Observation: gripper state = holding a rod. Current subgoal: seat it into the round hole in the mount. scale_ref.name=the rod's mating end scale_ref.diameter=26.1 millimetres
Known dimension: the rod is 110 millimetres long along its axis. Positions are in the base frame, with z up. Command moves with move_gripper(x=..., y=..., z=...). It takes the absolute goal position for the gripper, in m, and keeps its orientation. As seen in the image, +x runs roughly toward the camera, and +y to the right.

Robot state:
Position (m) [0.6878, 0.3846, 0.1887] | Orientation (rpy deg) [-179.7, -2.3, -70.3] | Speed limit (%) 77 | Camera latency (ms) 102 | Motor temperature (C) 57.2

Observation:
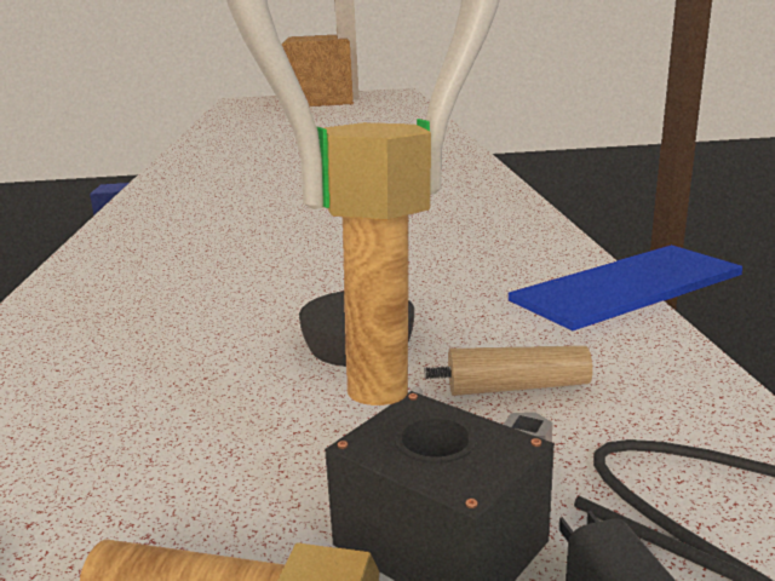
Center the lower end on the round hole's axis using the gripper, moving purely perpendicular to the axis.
move_gripper(x=0.6993, y=0.4073, z=0.1887)

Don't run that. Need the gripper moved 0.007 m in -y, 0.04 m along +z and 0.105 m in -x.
move_gripper(x=0.5828, y=0.3776, z=0.2287)
